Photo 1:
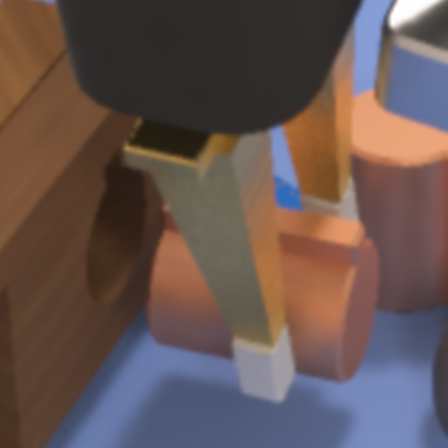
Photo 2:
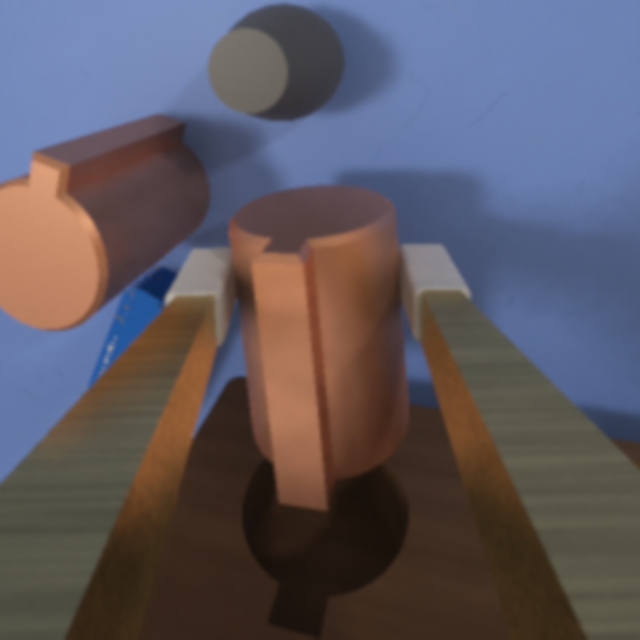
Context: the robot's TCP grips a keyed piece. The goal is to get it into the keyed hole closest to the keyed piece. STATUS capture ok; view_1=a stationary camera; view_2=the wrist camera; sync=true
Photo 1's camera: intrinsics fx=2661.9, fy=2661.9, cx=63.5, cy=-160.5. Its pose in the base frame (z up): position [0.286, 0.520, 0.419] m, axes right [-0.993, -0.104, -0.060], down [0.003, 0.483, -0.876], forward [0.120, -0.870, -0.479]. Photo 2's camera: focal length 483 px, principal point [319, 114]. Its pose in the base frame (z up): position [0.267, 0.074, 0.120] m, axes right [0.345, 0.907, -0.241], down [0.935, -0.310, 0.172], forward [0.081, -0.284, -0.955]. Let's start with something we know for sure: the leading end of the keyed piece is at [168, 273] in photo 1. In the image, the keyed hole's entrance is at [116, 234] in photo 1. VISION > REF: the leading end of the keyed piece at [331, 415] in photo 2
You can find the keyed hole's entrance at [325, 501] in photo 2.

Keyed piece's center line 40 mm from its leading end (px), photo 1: [333, 306]
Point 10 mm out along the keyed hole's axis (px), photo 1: [155, 243]
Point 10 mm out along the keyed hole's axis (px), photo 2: [324, 458]
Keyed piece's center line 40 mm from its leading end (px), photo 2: [314, 238]
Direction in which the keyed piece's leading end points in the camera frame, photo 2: [0.09, 0.99, 0.15]
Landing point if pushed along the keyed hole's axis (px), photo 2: [331, 466]
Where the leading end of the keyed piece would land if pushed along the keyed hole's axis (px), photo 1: [119, 260]
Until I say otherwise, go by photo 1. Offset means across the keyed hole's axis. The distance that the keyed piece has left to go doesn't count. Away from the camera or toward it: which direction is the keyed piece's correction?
Toward the camera.
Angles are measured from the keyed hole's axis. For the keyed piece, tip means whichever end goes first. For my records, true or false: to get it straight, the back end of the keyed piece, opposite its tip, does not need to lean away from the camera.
True
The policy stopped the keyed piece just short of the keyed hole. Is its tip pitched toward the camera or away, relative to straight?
Its tip is pitched toward the camera.
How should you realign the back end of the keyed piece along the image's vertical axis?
Tilt it down
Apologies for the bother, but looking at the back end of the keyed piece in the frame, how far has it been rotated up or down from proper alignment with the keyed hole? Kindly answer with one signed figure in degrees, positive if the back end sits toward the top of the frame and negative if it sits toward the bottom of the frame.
+3°
